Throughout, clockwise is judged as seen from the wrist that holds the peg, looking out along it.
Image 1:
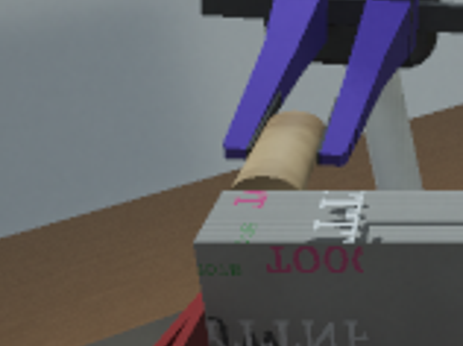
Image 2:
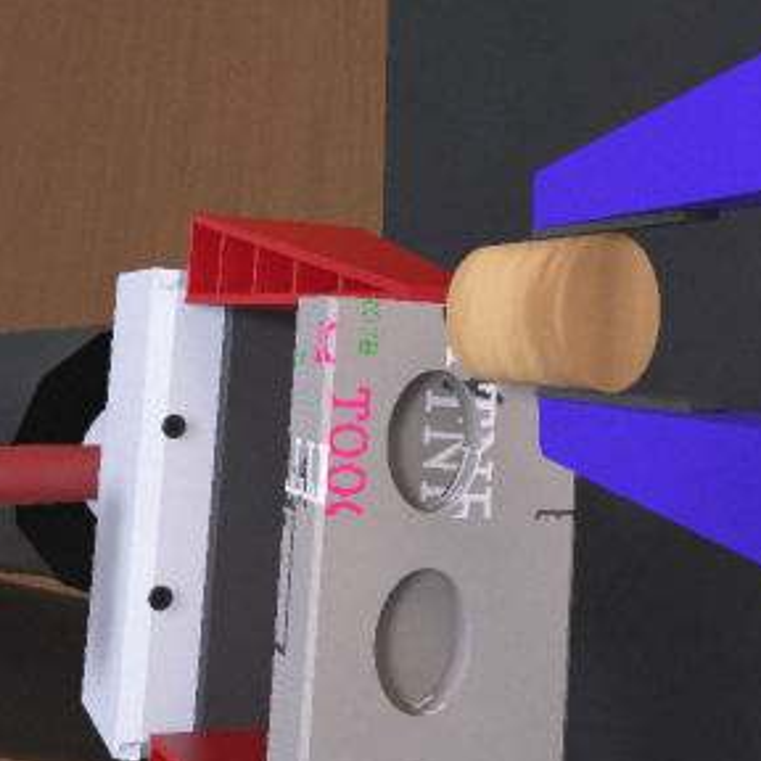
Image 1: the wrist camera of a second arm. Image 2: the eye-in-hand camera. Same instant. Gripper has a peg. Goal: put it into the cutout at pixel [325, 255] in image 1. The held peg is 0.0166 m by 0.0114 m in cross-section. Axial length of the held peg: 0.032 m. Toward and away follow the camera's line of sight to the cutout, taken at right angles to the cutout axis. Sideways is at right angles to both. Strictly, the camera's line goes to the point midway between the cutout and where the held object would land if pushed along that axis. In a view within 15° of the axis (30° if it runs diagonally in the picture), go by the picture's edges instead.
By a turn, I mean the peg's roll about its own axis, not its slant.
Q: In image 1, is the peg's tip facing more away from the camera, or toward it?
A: Toward

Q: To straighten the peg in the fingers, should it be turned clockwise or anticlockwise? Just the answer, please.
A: Anticlockwise

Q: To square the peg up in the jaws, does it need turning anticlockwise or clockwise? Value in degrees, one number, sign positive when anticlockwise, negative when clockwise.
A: 4
